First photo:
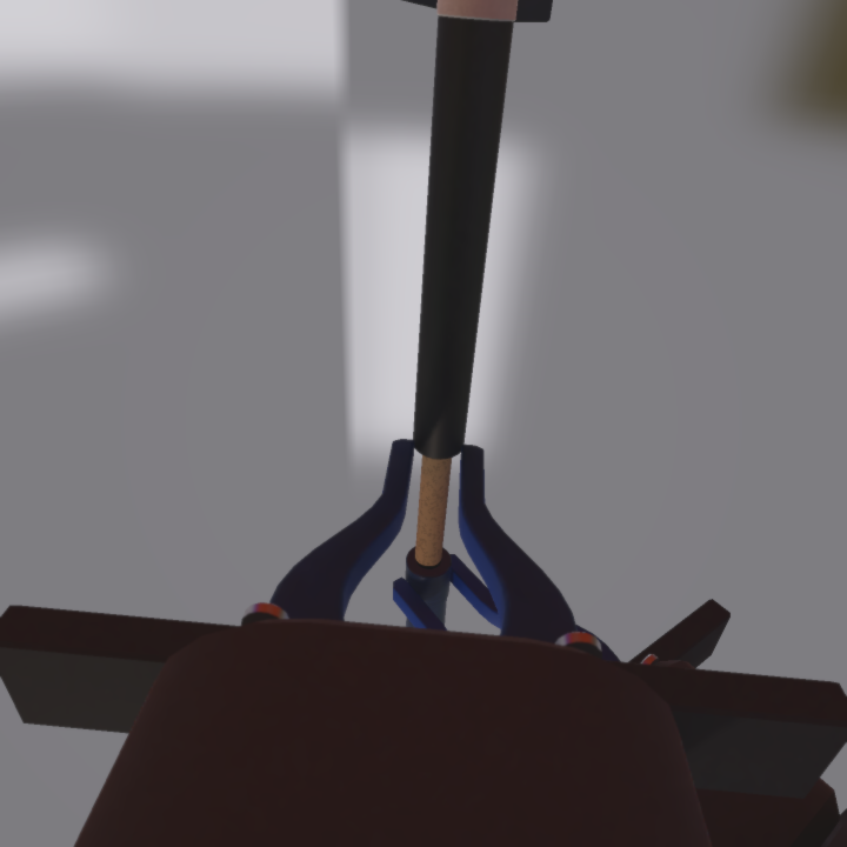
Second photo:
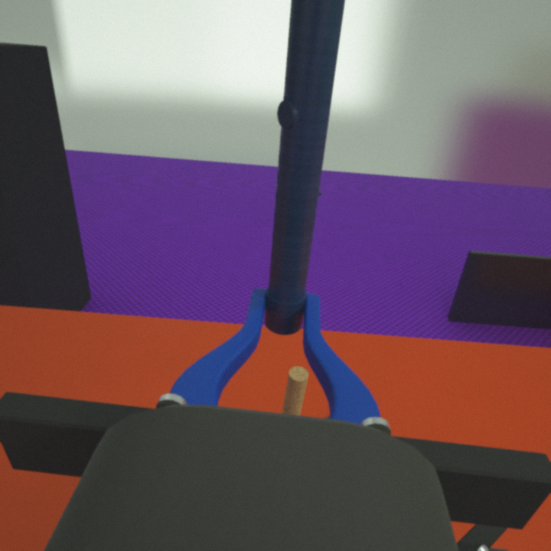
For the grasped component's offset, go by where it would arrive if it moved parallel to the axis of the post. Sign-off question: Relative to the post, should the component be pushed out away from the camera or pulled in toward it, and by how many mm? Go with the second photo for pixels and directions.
In toward the camera, 8 mm
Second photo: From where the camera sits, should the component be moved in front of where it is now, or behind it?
in front
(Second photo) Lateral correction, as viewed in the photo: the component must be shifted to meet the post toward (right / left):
Right
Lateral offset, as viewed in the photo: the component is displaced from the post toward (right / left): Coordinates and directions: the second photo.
Left
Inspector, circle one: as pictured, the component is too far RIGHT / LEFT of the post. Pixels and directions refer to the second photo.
Left
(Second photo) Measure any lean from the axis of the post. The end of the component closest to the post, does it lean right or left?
It leans right.
